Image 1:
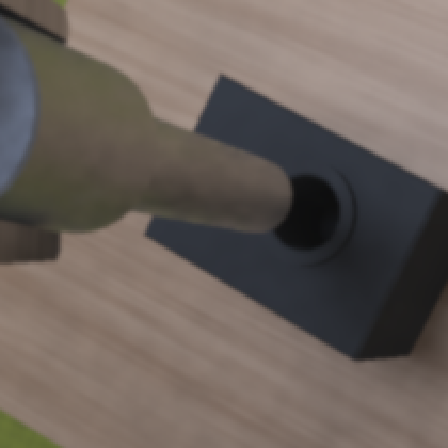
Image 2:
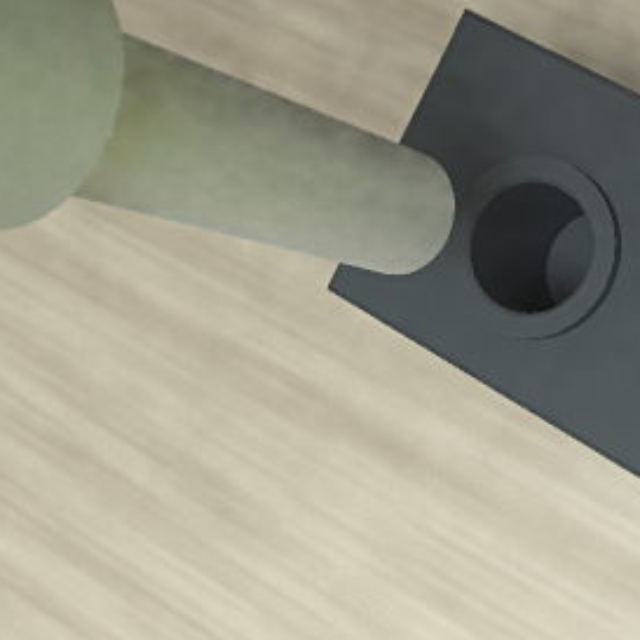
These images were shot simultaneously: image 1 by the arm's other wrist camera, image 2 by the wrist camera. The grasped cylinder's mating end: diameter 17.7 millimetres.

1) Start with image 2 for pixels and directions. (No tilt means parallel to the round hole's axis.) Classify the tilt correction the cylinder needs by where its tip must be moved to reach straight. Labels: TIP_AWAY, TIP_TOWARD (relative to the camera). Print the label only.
TIP_AWAY
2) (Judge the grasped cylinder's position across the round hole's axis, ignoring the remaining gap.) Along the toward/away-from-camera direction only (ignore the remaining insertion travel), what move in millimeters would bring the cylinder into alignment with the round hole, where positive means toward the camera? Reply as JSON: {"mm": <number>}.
{"mm": 4.9}
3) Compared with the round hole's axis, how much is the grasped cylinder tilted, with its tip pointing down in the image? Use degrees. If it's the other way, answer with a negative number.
1
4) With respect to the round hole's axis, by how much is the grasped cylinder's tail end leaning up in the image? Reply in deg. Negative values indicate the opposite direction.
1
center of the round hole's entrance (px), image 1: (303, 212)
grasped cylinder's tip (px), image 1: (256, 195)
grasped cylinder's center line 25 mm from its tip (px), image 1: (206, 182)
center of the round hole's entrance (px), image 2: (528, 247)
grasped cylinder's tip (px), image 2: (399, 212)
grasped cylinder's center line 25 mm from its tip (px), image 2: (289, 176)
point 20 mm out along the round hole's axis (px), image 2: (476, 231)
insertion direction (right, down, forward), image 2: [0.33, 0.06, 0.94]
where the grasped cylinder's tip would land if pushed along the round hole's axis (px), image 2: (501, 242)
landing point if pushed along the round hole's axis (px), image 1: (319, 215)
